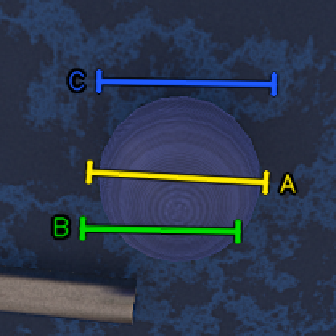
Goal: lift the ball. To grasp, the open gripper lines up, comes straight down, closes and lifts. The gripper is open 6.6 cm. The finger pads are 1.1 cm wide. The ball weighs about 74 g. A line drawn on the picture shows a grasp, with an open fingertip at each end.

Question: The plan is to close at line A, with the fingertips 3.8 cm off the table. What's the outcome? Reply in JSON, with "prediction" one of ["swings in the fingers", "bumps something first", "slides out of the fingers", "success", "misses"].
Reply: {"prediction": "success"}
